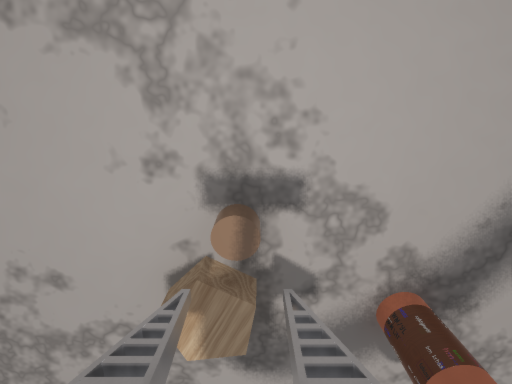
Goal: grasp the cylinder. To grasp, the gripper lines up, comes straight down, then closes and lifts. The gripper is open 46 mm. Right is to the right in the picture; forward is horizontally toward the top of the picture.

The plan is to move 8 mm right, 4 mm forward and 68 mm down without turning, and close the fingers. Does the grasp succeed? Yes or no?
No

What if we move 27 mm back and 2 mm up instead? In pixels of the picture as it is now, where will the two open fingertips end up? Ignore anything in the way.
[193, 339] and [281, 339]

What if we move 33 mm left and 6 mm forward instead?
[123, 283] and [216, 283]
